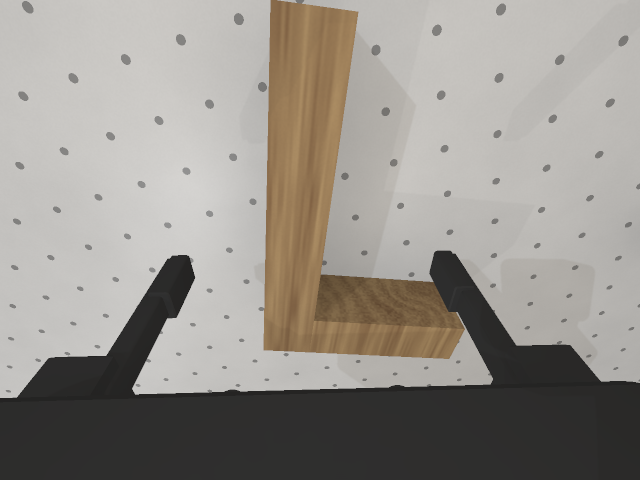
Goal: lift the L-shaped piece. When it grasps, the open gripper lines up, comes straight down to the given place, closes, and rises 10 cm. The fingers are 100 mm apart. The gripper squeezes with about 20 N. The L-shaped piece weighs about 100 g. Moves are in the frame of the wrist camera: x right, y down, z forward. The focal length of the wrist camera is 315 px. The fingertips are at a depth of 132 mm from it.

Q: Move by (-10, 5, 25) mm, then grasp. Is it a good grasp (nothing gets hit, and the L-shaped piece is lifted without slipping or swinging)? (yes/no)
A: yes

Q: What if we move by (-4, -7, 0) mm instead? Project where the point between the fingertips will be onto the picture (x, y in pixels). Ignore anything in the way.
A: (304, 247)

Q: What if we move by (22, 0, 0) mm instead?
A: (365, 264)

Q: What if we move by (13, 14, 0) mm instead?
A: (344, 298)
